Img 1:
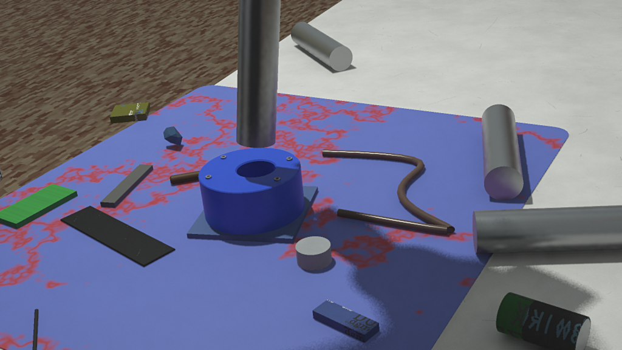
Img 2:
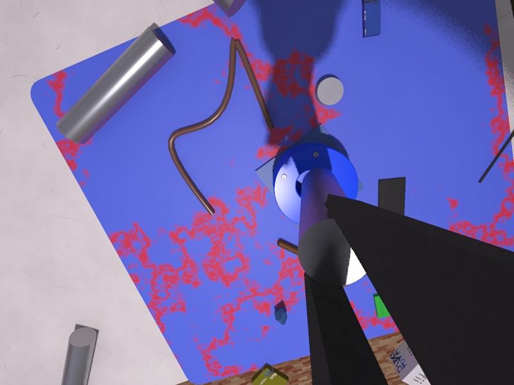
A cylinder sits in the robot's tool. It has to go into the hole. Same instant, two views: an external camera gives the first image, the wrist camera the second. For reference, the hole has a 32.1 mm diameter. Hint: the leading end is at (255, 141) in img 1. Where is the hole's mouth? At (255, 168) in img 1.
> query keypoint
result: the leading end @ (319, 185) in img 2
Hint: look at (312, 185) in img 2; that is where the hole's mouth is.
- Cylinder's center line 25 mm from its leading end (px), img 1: (256, 111)
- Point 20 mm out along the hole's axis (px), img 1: (253, 146)
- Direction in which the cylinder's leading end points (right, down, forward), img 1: [-0.05, 0.93, 0.38]
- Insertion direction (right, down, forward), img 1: [0.08, 0.89, 0.44]
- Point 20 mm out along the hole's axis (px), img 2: (315, 190)
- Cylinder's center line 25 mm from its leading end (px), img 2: (320, 191)
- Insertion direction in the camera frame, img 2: [0.02, -0.28, 0.96]
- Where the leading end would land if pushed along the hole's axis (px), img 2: (314, 178)
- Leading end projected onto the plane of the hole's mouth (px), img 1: (259, 171)

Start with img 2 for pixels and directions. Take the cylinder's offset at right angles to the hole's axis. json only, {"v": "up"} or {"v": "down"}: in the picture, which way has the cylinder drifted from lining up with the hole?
{"v": "up"}

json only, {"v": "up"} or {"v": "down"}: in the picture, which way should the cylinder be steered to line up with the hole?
{"v": "down"}

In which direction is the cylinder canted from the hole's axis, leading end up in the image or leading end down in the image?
Down

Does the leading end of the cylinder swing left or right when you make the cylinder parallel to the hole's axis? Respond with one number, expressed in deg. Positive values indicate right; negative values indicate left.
-8.6

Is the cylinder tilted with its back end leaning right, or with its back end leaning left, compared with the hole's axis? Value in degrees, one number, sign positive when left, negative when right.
8.6

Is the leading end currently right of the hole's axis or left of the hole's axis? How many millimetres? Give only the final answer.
1.4 mm right

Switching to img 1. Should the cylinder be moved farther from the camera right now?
Yes

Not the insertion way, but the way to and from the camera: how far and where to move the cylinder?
6.8 mm farther from the camera
